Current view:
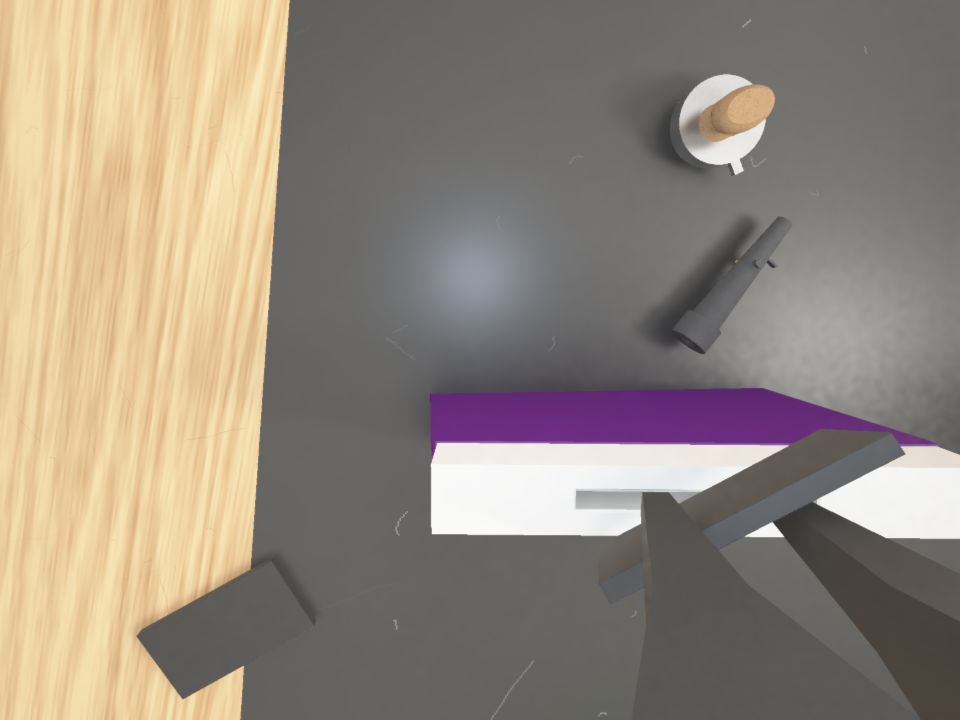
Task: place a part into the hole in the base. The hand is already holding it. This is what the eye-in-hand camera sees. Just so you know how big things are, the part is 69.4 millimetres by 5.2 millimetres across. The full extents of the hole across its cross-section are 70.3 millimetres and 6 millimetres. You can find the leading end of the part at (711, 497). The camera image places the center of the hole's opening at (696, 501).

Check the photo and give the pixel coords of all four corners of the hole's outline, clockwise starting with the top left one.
(576, 490), (819, 492), (817, 512), (575, 510)
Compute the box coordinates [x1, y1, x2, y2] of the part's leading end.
[597, 429, 831, 562]
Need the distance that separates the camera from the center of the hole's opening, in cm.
18.2 cm
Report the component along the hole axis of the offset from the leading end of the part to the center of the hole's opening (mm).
5.6
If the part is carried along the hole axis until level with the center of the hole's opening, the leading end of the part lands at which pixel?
(703, 490)
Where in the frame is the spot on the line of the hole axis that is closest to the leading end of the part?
(704, 509)
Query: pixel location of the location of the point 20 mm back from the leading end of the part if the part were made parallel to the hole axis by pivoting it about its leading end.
(742, 528)
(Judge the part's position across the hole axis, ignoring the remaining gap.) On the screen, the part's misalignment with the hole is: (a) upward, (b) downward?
(a) upward
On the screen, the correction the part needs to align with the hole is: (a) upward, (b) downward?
(b) downward
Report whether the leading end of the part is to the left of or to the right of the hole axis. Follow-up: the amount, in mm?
1.7 mm right
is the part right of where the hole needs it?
yes
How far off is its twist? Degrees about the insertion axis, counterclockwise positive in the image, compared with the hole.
+30.8
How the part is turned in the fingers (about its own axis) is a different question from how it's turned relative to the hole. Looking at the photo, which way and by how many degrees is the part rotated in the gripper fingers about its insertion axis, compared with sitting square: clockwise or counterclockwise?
counterclockwise, 29.5°
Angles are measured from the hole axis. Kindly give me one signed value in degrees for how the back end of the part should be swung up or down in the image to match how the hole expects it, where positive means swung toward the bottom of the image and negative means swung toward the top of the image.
+13.6°
